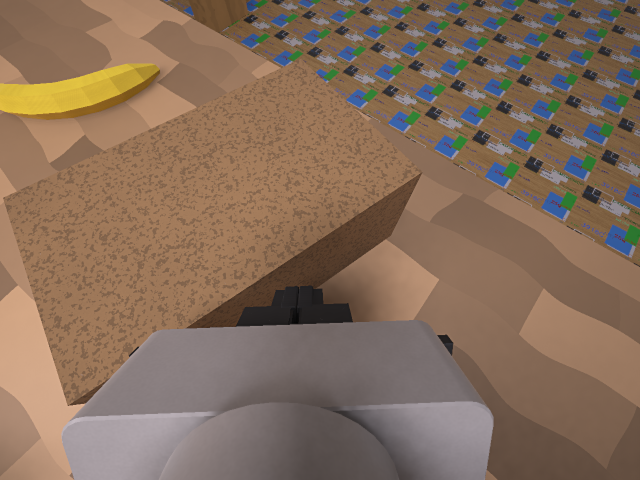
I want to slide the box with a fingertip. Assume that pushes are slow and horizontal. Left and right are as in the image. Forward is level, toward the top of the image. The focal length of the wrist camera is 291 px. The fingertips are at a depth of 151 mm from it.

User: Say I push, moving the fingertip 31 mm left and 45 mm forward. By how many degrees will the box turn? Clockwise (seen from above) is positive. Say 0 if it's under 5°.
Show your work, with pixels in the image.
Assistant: The push goes from (300, 309) to (248, 230).
In the image, it goes mostly up.
The center of mass is at (236, 220). Projected to the push's height, it's at (223, 197).
The push's line passes through the center of mass.
Pushing up, through the center of mass, slides it with almost no turn.
Answer: 0
